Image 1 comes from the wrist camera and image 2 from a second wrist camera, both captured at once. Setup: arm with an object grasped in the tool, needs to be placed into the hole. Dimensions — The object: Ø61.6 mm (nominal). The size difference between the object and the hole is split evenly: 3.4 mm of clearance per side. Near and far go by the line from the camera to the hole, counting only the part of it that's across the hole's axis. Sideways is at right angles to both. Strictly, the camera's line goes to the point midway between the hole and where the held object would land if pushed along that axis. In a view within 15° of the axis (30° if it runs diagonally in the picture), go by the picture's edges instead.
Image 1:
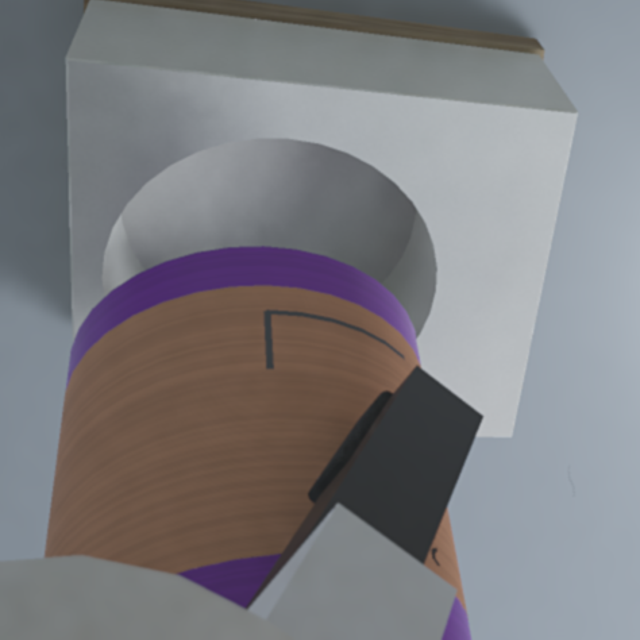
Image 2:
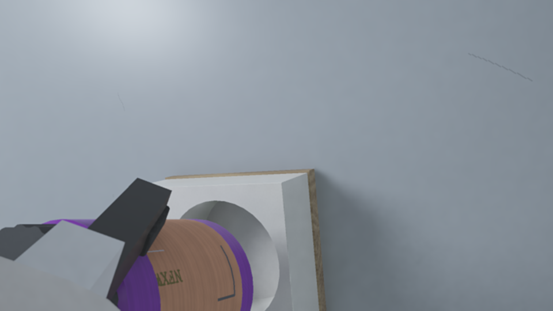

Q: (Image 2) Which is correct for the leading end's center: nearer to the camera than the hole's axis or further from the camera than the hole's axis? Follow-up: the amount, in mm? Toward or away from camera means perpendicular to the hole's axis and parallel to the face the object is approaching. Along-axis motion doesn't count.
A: 4 mm nearer
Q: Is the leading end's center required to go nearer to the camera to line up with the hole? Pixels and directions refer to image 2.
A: No
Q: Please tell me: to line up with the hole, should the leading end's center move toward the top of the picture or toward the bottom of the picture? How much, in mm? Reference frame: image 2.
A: 3 mm up
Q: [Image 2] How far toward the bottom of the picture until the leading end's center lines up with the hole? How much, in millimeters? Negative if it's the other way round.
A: -3
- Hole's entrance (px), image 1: (278, 284)
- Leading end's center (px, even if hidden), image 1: (252, 361)
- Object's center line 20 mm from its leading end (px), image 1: (255, 442)
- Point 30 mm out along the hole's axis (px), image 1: (282, 362)
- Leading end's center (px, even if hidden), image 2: (198, 284)
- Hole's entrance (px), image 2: (221, 262)
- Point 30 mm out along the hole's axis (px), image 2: (189, 281)
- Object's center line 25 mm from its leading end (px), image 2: (163, 292)
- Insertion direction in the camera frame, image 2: [0.39, -0.09, 0.92]
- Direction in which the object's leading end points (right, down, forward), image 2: [0.43, 0.13, 0.89]
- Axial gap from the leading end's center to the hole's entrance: 31 mm
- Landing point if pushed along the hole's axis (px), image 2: (229, 264)
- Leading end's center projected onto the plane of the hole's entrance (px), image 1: (252, 280)
